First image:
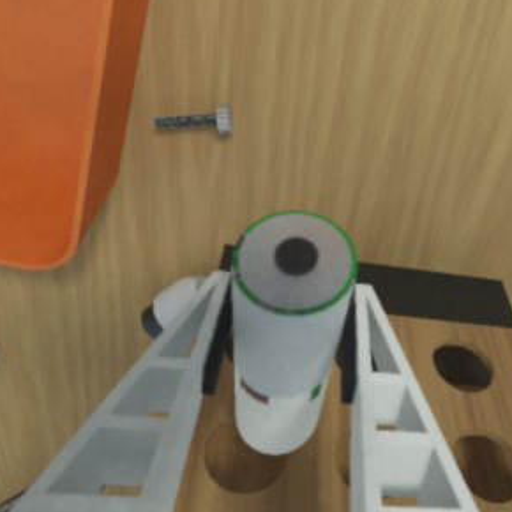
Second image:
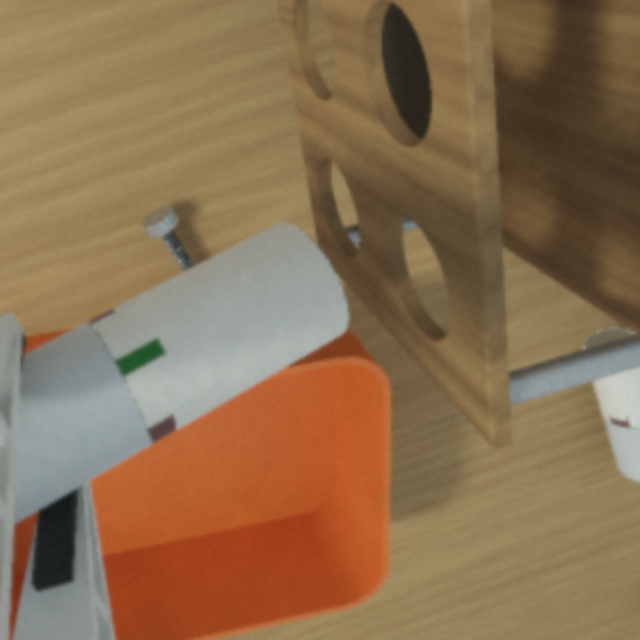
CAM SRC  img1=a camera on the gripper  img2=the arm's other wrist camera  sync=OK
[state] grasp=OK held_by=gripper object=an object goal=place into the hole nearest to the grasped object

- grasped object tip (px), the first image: x=278, y=410
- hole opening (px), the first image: x=247, y=450
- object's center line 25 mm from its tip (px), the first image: x=283, y=369
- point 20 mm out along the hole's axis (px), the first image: x=257, y=405
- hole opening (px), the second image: x=415, y=277
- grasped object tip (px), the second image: x=309, y=277
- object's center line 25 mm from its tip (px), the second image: x=179, y=348
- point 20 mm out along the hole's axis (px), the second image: x=303, y=309
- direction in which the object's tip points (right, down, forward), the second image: [0.87, -0.43, 0.24]
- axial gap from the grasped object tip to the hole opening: 18.0 mm
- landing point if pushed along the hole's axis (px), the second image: x=411, y=248
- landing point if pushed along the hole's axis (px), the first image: x=267, y=450

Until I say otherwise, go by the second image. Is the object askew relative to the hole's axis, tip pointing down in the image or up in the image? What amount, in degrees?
up, 12 degrees

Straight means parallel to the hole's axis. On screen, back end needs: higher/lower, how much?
Higher, 12°

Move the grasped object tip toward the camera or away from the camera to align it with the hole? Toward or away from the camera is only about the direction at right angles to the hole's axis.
away

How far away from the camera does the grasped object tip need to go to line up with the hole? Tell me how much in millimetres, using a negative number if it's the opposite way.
2.5

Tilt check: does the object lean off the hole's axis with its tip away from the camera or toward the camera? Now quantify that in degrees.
away, 10 degrees

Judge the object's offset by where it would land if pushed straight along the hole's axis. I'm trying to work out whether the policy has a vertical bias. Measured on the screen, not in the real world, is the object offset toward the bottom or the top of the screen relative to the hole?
Top
